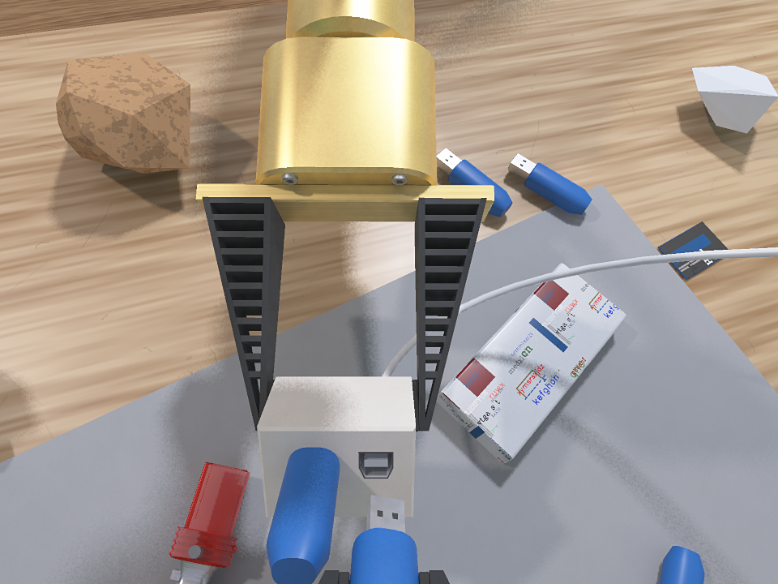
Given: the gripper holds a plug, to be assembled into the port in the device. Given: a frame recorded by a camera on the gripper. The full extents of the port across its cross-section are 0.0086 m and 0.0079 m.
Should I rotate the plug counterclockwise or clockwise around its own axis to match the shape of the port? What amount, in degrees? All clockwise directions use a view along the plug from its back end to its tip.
12° counterclockwise

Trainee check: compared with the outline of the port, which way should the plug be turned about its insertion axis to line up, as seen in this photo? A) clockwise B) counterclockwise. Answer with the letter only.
B

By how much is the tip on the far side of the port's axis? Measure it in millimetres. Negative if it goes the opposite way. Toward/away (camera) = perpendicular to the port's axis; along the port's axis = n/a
0

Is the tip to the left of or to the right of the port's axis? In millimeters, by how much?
2 mm right

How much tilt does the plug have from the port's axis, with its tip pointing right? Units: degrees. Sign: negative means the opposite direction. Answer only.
0
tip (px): [384, 508]
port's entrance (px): [376, 465]
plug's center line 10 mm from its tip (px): [384, 541]
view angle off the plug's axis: 43°
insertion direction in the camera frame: [-0.01, -0.36, 0.93]
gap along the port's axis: 16 mm
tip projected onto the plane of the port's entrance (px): [384, 463]
